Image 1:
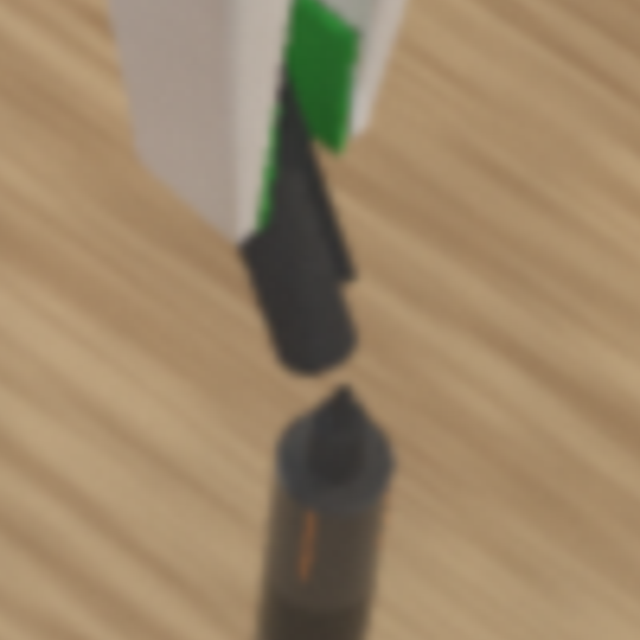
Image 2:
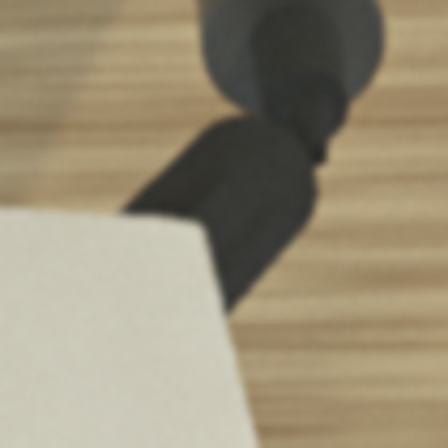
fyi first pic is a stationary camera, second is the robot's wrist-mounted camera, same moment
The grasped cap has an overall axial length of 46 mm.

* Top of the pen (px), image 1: (344, 390)
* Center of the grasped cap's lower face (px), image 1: (317, 347)
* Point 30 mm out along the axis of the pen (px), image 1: (359, 277)
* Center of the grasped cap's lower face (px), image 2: (253, 179)
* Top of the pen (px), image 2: (314, 155)
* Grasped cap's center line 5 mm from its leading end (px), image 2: (228, 205)
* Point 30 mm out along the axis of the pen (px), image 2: (354, 374)
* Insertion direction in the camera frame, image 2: [0.00, -0.45, 0.89]
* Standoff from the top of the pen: 4.6 mm
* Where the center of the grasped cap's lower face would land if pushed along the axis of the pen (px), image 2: (249, 149)
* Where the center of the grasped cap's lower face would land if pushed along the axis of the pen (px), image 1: (315, 364)

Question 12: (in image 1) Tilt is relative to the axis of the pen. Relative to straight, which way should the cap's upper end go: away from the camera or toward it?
Its upper end should go toward the camera.

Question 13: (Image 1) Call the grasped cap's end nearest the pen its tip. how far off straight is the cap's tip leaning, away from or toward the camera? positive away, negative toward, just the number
-17°

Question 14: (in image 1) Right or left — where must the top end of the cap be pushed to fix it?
It must be pushed to the right.

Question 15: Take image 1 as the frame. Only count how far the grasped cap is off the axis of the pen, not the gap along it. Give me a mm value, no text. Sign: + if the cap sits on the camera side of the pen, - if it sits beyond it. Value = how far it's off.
-3.0

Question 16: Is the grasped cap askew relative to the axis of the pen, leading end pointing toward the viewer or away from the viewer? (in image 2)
Away

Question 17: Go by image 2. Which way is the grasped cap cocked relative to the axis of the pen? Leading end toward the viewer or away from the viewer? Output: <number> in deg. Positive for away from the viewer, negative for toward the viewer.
9

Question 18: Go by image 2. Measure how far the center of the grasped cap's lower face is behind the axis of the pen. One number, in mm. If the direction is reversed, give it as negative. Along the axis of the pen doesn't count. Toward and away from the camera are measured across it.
-1.3
